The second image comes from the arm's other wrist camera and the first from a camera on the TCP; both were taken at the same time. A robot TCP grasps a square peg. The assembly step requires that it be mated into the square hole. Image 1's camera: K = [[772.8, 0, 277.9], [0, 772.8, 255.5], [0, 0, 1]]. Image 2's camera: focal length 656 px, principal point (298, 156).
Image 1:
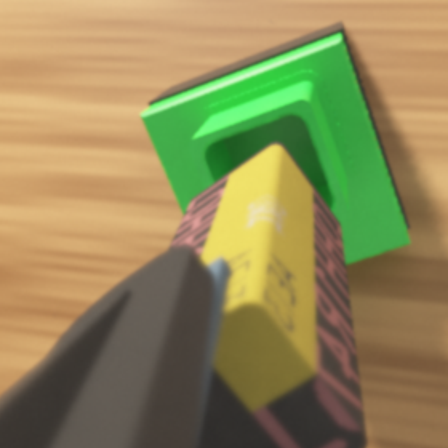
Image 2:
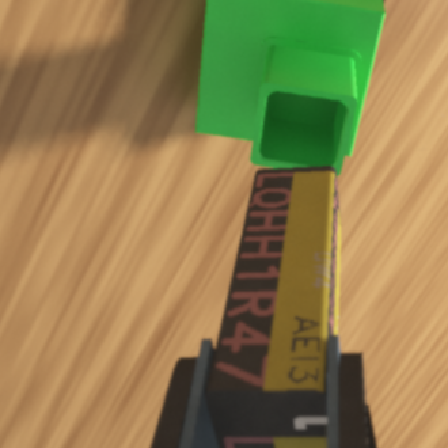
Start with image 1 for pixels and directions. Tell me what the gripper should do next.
Twist the square peg 15° clockwise, as seen from its tail end. Shift the square peg 1.6 mm left and 1.2 mm down in the image. Then slide it straight in.
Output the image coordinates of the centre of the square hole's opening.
(269, 179)
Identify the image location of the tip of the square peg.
(265, 216)
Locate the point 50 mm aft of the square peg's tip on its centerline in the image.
(237, 390)
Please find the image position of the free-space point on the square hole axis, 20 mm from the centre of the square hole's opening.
(259, 211)
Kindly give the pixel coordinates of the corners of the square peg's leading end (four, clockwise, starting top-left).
(185, 202), (278, 137), (345, 229), (253, 289)
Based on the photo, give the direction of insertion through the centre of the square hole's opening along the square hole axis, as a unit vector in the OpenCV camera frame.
[0.07, -0.34, 0.94]
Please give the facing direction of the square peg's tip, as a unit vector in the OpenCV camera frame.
[0.04, -0.36, 0.93]
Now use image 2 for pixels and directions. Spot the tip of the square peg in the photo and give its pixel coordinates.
(298, 200)
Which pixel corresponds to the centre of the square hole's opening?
(302, 131)
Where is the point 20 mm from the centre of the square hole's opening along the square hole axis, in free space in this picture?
(299, 176)
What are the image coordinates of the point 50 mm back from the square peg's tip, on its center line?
(275, 397)
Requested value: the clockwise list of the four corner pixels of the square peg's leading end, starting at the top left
(254, 169), (335, 165), (341, 230), (264, 232)
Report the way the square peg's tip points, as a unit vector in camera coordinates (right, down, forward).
[0.07, -0.54, 0.84]
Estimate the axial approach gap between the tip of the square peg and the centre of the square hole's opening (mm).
26.3 mm
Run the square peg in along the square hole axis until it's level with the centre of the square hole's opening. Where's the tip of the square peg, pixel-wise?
(302, 138)
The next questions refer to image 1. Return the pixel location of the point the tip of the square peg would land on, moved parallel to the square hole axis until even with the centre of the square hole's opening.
(277, 173)
